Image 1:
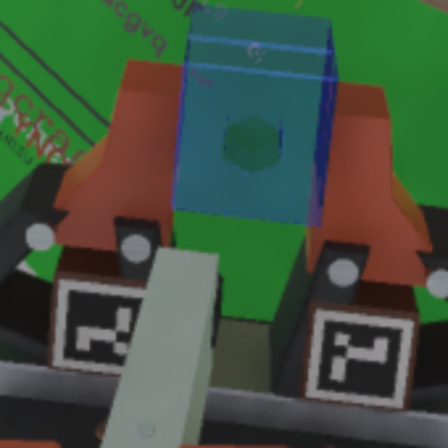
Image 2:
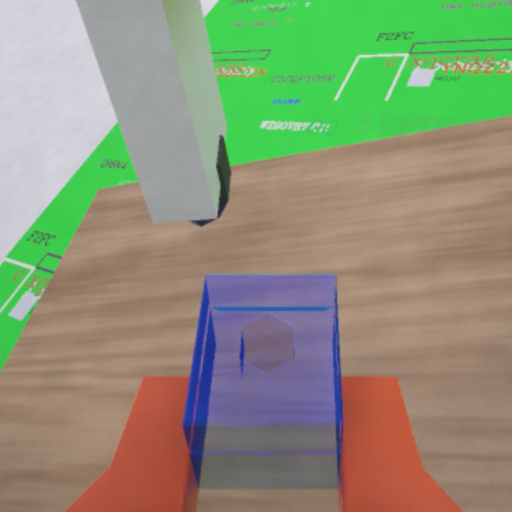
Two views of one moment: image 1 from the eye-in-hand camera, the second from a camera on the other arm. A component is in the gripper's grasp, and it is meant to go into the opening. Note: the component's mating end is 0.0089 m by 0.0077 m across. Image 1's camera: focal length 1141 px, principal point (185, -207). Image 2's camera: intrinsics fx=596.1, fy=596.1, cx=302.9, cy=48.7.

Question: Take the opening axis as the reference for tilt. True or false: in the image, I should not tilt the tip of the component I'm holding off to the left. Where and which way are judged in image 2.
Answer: False
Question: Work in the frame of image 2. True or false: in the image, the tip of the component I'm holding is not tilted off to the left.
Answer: True
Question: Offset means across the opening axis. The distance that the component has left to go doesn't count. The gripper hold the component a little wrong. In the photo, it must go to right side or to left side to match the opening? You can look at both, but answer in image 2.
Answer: Right side
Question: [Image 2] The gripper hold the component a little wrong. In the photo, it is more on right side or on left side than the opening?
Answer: Left side
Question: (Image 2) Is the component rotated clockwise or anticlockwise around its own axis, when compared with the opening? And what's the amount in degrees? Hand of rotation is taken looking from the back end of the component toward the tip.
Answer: anticlockwise, 2 degrees
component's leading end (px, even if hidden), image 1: (193, 269)
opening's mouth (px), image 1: (253, 146)
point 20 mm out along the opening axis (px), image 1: (251, 225)
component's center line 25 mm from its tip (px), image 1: (158, 425)
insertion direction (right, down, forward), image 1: [0.07, -0.20, 0.98]
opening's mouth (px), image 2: (267, 340)
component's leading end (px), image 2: (203, 210)
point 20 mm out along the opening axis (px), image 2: (261, 259)
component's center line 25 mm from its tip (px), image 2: (158, 43)
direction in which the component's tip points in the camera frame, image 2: [0.08, 0.81, 0.58]
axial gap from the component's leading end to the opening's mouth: 30.1 mm
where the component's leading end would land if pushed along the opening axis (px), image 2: (222, 342)
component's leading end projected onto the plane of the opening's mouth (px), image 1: (206, 143)
